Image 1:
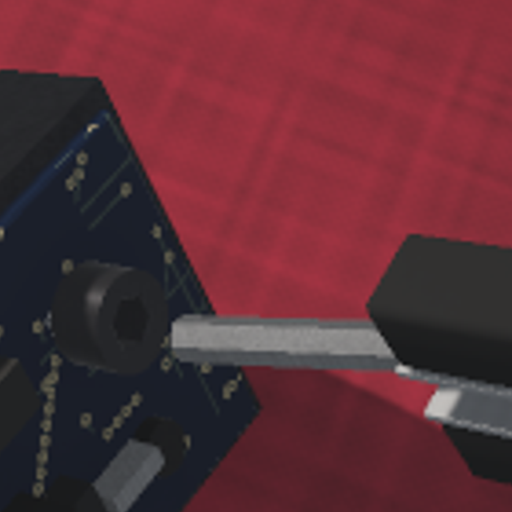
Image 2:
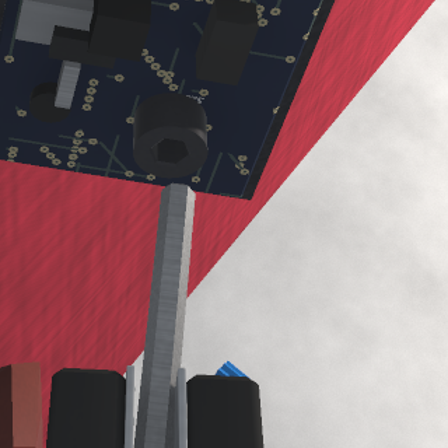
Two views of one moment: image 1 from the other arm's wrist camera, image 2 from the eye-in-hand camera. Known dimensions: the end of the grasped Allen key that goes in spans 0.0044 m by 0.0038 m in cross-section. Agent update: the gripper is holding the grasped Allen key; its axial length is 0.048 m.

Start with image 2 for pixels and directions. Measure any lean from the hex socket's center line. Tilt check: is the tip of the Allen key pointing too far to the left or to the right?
right

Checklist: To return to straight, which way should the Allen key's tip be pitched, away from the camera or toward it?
The tip should be pitched 12° away from the camera.

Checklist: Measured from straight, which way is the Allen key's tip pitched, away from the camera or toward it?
The tip is pitched 12° toward the camera.

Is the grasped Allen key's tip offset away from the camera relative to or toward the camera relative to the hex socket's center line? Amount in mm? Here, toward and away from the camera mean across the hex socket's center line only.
toward, 1.2 mm

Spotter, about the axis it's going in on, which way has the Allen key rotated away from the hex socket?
Counterclockwise

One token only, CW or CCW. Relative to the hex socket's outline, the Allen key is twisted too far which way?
CCW

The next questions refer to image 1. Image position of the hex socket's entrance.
[133, 322]

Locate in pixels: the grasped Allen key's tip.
[179, 338]

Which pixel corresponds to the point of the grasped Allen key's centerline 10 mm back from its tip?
[275, 342]

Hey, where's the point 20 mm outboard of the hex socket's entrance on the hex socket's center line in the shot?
[295, 355]

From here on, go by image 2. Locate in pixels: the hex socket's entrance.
[170, 152]

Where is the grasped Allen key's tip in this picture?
[178, 190]

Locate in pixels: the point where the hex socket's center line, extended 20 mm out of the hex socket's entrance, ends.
[171, 279]

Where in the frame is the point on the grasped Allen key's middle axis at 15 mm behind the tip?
[167, 303]

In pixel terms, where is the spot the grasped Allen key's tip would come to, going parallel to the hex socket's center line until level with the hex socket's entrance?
[177, 146]

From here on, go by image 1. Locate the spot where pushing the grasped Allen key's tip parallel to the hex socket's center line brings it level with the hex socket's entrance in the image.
[121, 326]
